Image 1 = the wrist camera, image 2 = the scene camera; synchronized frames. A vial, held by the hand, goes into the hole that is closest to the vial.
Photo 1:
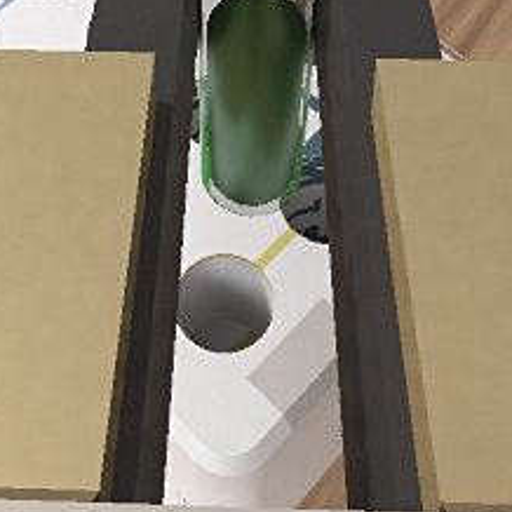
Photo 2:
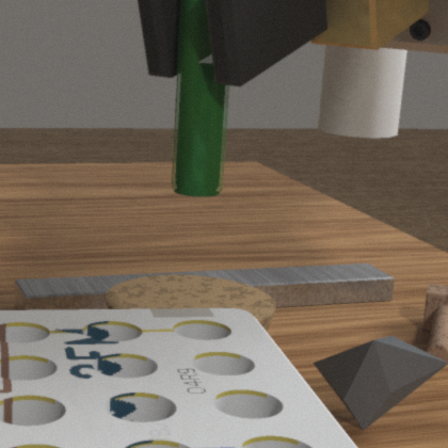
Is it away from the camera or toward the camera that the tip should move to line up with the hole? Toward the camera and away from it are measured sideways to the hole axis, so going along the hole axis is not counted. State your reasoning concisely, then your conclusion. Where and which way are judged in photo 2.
Photo 2: tip at (196, 191), hole at (202, 329)
Photo 1: tip at (251, 174), hole at (224, 302)
Let g be the gap along the axis, d the offset away from photo 2's camera, and s the offset to the right in photo 2
s ≈ -2.9 mm
In photo 2 it looks 28.0 mm out along the axis: 0.94 g + 0.33 d = 28.0
In photo 1 it looks 12.6 mm out along the axis: 0.39 g - 0.77 d - 0.5 s = 12.6
Solving: g = 29.6 mm, d = 0.5 mm
So: toward
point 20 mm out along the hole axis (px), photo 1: (224, 225)
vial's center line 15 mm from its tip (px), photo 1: (254, 95)
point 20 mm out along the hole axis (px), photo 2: (207, 238)
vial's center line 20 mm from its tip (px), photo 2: (202, 94)
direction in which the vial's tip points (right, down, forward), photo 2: [-0.05, 0.97, 0.25]
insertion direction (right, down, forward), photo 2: [-0.05, 0.97, 0.25]
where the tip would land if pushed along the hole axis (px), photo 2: (188, 327)
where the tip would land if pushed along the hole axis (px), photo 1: (246, 293)
